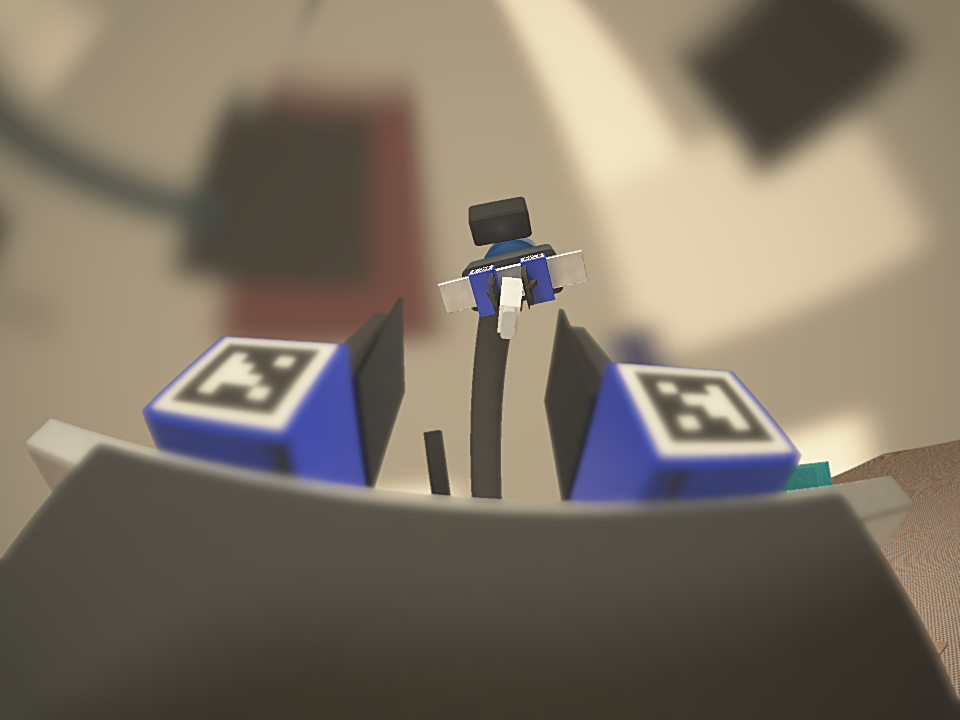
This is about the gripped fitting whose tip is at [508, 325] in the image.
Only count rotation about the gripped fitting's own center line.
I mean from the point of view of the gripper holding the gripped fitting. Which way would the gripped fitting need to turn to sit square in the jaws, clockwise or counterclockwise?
Clockwise
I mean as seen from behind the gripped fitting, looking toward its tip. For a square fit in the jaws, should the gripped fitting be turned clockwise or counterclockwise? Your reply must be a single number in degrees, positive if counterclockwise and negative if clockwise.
-20
